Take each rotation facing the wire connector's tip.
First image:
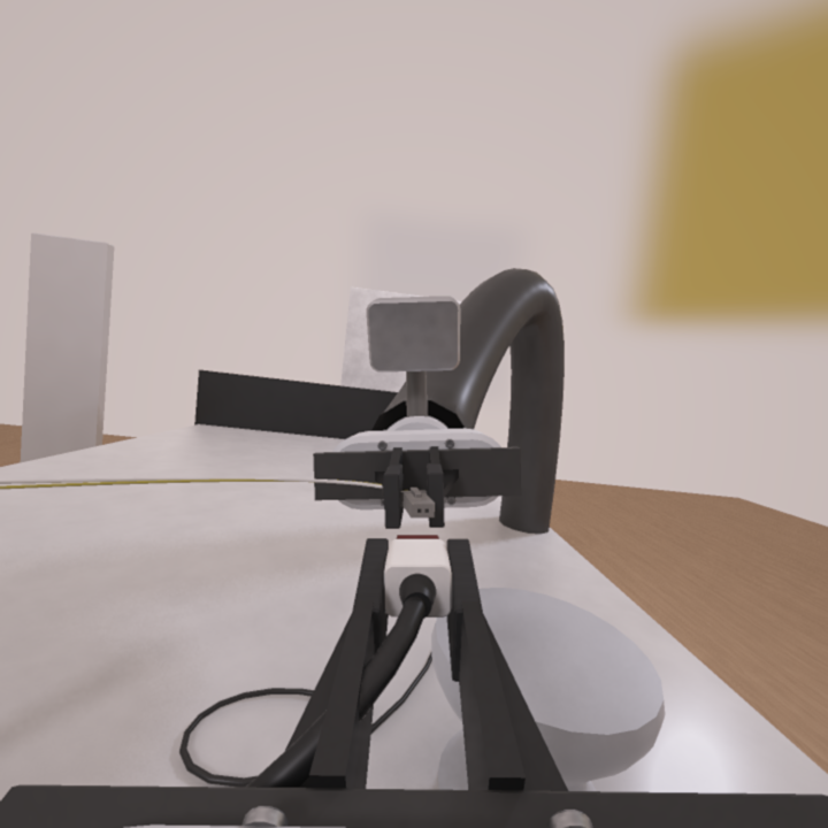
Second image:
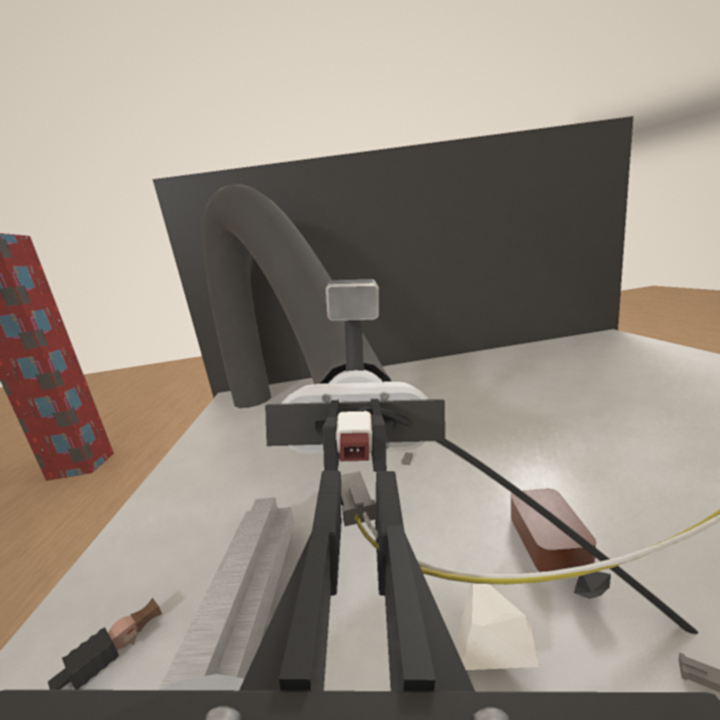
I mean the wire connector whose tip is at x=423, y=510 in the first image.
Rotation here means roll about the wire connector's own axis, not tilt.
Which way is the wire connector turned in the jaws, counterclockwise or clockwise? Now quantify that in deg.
4° clockwise
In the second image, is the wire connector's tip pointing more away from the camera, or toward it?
away
